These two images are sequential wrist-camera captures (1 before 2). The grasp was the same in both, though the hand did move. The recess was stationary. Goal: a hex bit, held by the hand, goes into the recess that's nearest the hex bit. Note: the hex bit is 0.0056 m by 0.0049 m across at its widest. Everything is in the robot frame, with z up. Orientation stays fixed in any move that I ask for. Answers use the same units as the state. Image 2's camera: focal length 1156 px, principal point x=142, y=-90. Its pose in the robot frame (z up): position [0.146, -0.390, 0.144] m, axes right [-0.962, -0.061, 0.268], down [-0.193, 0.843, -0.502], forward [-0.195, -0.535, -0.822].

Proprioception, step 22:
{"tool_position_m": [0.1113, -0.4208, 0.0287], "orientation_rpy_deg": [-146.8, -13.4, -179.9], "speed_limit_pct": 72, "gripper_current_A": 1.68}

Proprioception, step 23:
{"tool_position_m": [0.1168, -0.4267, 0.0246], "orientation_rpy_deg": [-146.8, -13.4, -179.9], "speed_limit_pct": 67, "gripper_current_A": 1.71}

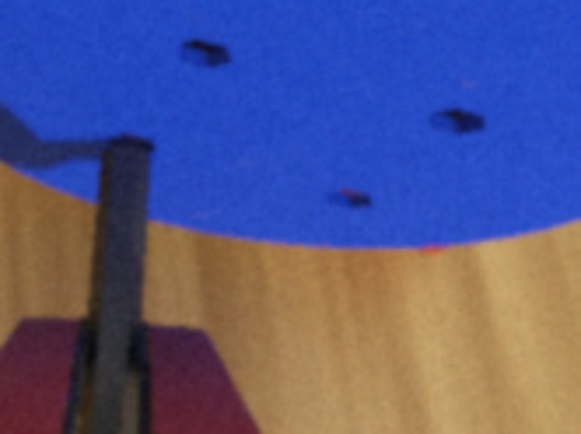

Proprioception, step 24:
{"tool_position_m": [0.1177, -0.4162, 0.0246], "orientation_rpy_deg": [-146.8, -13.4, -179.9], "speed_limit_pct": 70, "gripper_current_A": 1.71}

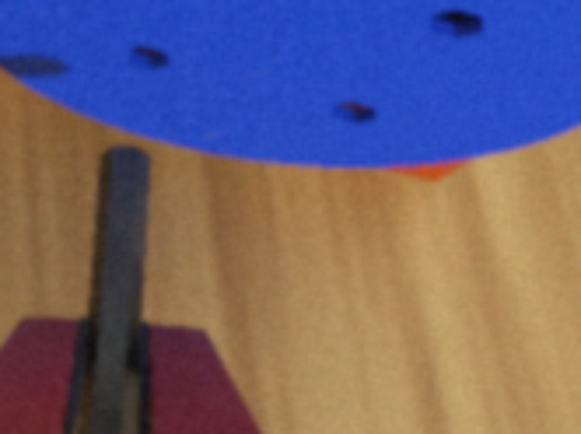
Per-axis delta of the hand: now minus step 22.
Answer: [0.0064, 0.0046, -0.0041]
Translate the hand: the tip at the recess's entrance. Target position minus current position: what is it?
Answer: [-0.0012, -0.0108, 0.0017]
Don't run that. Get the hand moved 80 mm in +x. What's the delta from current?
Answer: [0.0800, 0.0000, 0.0000]
